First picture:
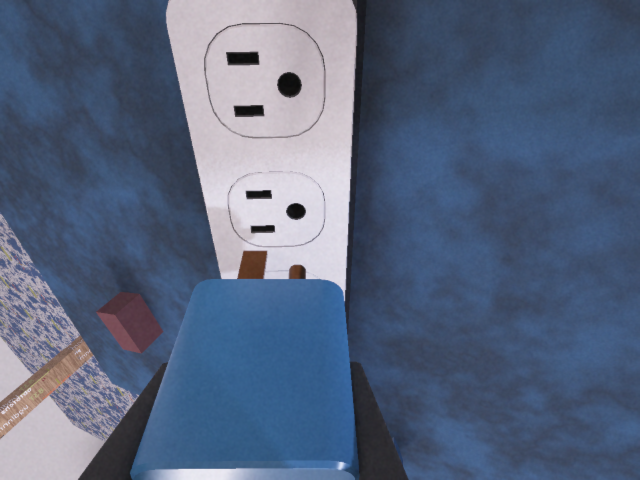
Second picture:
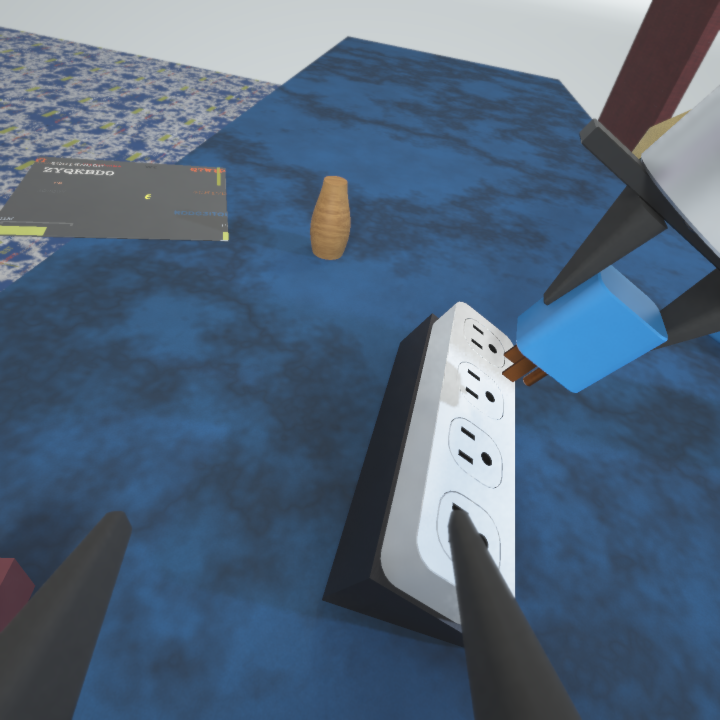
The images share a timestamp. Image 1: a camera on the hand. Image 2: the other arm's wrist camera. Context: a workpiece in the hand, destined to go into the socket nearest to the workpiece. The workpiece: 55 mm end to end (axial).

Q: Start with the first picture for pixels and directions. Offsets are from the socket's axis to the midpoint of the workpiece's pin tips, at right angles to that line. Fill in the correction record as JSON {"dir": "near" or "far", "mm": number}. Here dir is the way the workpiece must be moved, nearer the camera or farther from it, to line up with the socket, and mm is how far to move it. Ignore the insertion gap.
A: {"dir": "near", "mm": 5}
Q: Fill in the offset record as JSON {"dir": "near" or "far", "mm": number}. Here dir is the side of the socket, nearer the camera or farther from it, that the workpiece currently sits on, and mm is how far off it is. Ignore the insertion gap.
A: {"dir": "far", "mm": 5}
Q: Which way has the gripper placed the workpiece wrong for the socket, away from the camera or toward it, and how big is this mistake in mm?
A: Away from the camera, 5 mm.
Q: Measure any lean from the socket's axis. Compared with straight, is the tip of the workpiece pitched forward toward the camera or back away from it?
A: The tip is pitched forward toward the camera.
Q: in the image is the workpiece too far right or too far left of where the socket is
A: too far right
